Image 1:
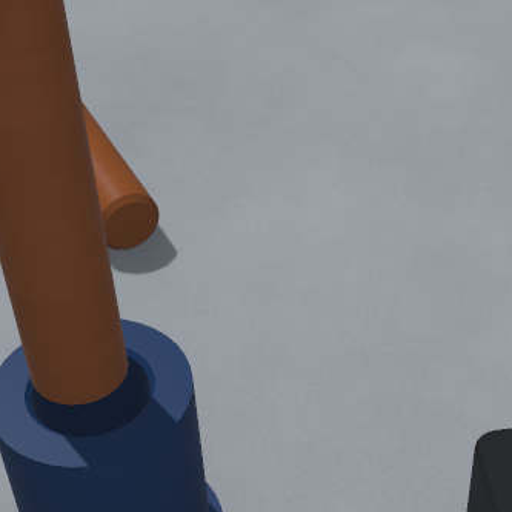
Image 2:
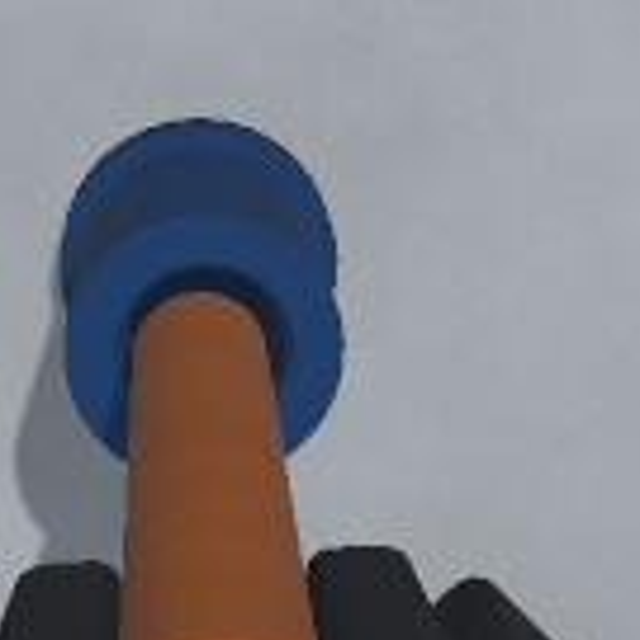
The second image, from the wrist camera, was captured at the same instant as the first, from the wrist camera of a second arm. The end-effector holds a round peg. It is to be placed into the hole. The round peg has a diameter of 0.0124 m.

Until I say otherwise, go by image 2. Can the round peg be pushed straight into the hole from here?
Yes. It's lined up and straight, so slide it straight in.
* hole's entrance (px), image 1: [90, 388]
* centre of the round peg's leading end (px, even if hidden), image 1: [80, 375]
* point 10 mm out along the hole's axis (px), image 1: [77, 331]
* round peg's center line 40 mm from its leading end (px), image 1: [20, 101]
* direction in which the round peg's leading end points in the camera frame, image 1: [0.07, 0.67, 0.74]
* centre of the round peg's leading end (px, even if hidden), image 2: [199, 353]
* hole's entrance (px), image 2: [204, 350]
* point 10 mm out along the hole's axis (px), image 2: [207, 385]
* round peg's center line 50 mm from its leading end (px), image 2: [213, 583]
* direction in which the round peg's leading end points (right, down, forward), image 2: [-0.06, -0.13, 0.99]
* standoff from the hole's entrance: 2 mm
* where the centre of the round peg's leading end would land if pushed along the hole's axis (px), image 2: [199, 344]
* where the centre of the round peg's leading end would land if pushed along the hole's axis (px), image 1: [83, 389]
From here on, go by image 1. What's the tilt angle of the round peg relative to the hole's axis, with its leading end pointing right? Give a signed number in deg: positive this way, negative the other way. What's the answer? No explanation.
0
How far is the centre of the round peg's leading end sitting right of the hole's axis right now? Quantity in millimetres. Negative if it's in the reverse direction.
-1
